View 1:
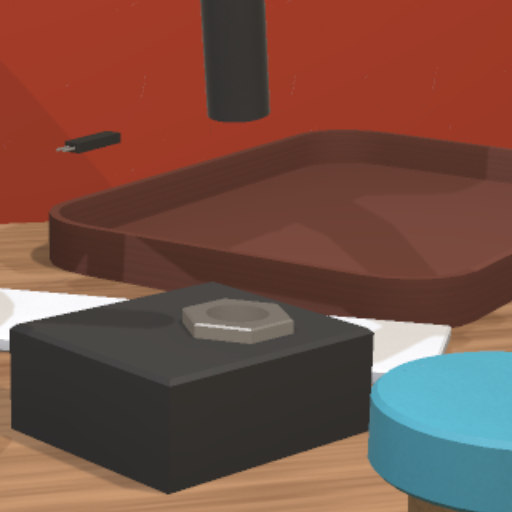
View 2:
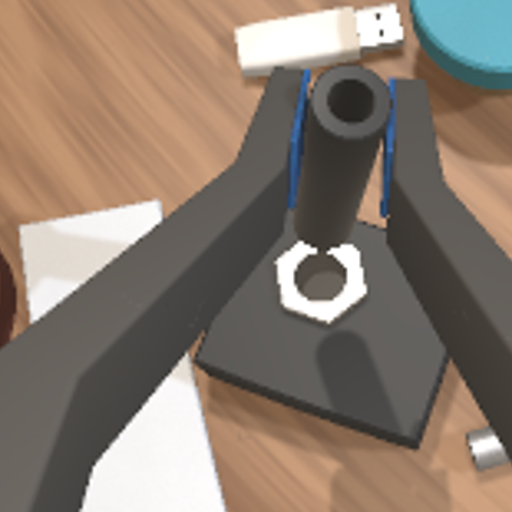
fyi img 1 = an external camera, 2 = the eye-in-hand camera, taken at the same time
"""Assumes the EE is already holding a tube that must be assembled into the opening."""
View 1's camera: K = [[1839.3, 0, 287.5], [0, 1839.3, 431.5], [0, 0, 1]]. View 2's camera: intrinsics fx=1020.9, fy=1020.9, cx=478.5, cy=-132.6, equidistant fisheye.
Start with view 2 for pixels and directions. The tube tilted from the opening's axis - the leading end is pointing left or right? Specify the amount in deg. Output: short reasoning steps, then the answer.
Leading end at [323, 221]
50 mm back along its center line: [344, 128]
If it were straight, that would be at [295, 122]
The difference has a component of 49.2 px right
At about 6.7 px/mm, that's 49.2 / 6.7 = 7.3 mm
Its tail end leans asin(7.3 / 50) = 8° that way, so its leading end points left
Answer: 8 degrees left
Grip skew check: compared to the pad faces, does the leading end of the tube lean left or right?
Left
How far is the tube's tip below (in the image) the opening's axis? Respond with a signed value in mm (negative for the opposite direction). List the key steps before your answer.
Leading end at [323, 221], opening at [320, 276]
Gap along the axis ≈ 39.6 mm
Pushed straight in, it lands at [337, 272]
Its miss has a component of 5.4 px toward the top of the picture
Scale that way ≈ 4.17 px/mm
Offset = 5.4 / 4.17 = 1.3 mm
Answer: -1.3
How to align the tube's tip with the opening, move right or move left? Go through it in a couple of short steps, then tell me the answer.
Leading end at [323, 221], opening at [320, 276]
Gap along the axis ≈ 39.6 mm
Pushed straight in, it lands at [337, 272]
Its miss has a component of 17.1 px right
Scale that way ≈ 4.38 px/mm
Offset = 17.1 / 4.38 = 3.9 mm
Answer: Left
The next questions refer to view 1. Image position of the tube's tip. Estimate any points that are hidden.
[238, 113]
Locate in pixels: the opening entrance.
[237, 313]
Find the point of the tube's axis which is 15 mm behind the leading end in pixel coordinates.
[234, 33]
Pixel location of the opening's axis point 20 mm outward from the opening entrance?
[240, 212]
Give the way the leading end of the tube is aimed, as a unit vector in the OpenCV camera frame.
[0.04, 0.89, 0.45]
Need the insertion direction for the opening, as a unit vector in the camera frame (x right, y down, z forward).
[-0.03, 0.94, 0.33]
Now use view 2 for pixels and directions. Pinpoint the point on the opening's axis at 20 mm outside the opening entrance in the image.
[312, 254]
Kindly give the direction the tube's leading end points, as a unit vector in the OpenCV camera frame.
[-0.20, 0.59, 0.79]
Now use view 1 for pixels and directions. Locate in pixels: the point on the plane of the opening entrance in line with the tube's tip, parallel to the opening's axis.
[233, 318]
